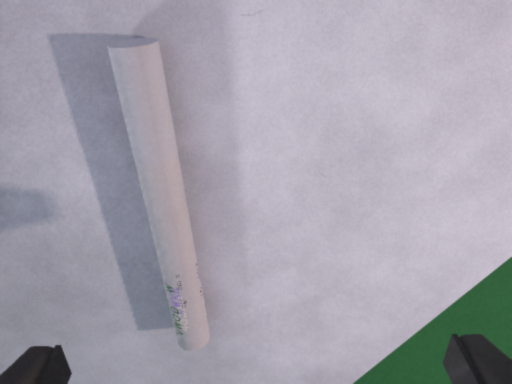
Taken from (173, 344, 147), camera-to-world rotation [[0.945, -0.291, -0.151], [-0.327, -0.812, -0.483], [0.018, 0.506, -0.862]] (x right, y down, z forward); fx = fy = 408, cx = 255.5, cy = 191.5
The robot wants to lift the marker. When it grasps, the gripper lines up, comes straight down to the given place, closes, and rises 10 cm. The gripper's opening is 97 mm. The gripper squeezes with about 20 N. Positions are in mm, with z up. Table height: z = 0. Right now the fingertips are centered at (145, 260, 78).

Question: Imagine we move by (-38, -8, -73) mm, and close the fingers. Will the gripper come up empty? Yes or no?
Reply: No

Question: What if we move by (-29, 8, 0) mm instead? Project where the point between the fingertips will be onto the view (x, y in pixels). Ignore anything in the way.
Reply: (139, 359)

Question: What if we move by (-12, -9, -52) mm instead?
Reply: (231, 259)

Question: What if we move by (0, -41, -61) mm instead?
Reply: (285, 292)

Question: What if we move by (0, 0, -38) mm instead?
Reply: (253, 257)

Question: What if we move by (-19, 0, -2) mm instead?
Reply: (190, 363)

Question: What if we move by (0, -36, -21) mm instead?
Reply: (290, 366)
